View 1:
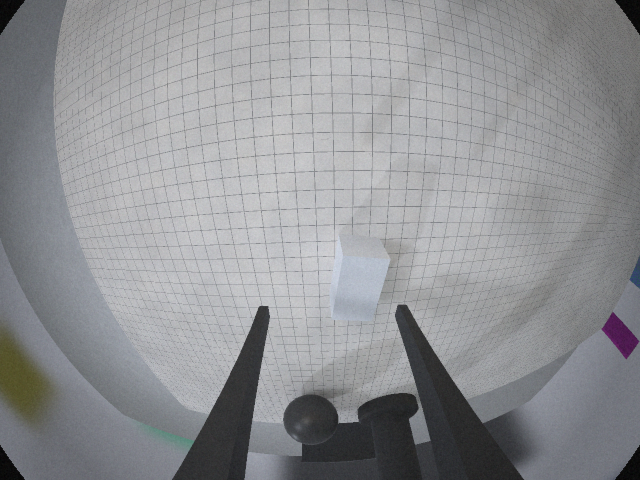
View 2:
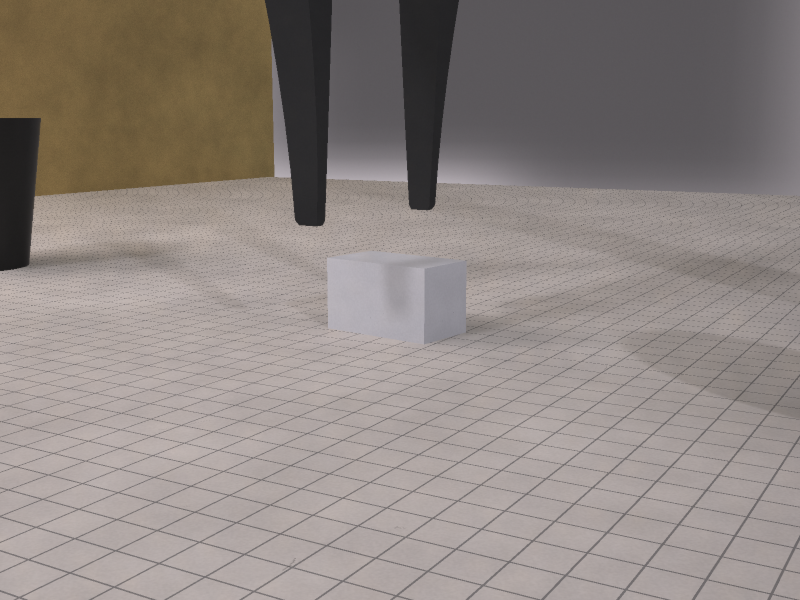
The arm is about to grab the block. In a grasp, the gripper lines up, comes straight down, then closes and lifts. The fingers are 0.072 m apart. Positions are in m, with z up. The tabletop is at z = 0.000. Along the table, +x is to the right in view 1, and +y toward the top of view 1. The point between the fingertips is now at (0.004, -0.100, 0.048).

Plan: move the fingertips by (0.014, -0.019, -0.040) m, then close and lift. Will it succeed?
Yes

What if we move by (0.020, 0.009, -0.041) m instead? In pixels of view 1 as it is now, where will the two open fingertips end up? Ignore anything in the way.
(307, 260) and (409, 259)

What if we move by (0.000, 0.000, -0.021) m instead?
(274, 288) and (387, 287)

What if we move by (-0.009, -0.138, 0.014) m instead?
(280, 422) and (357, 422)
